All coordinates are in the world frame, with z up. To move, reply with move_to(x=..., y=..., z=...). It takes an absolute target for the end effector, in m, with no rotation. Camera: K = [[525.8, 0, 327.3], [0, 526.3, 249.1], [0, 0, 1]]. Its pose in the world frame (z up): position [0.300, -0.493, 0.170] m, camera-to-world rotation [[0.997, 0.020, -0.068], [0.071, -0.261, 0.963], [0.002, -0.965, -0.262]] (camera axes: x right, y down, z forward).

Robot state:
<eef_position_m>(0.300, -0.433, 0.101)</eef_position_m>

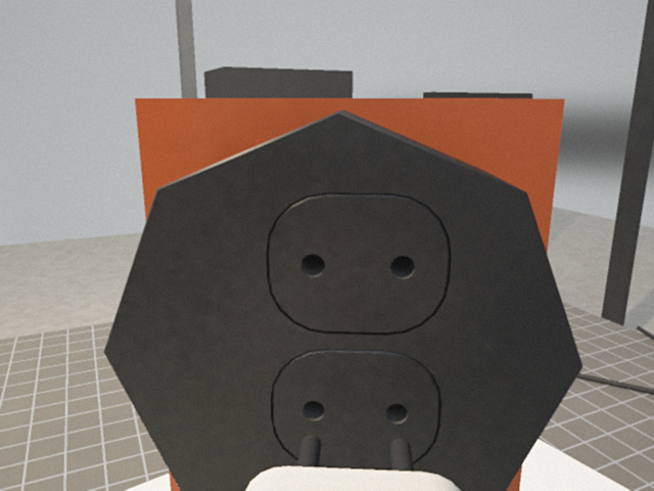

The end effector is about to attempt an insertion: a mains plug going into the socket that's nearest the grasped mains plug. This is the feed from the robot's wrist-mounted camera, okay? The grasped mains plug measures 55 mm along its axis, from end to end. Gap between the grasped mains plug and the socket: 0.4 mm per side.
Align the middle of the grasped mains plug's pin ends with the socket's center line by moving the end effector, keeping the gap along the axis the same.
move_to(x=0.300, y=-0.433, z=0.103)
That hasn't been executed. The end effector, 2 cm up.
move_to(x=0.300, y=-0.433, z=0.121)
